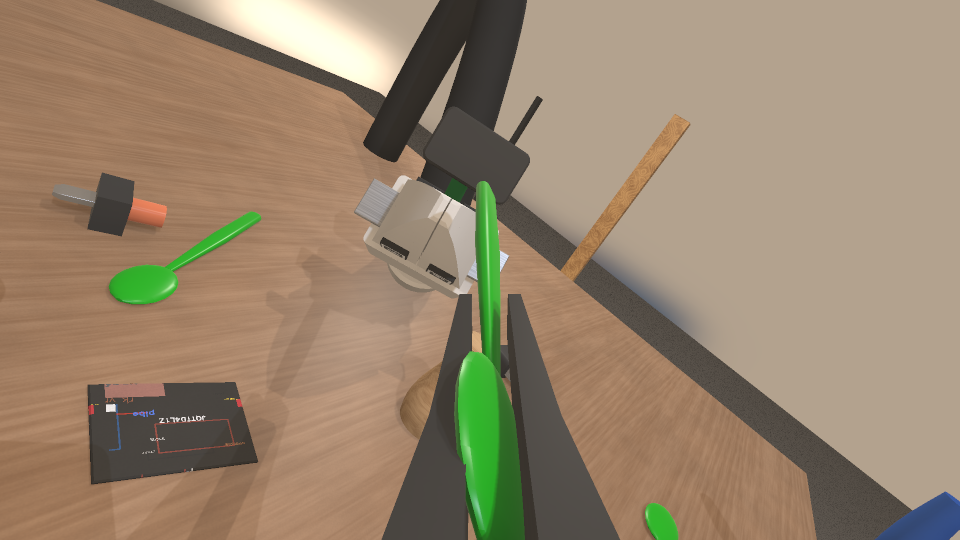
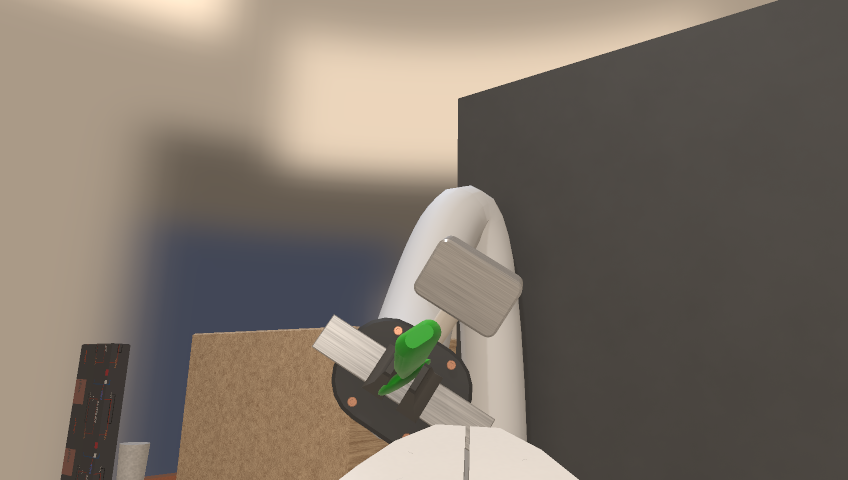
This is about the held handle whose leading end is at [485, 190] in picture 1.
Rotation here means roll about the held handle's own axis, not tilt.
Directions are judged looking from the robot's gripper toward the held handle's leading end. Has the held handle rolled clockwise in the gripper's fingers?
No
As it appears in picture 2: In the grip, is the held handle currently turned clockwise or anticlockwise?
Clockwise
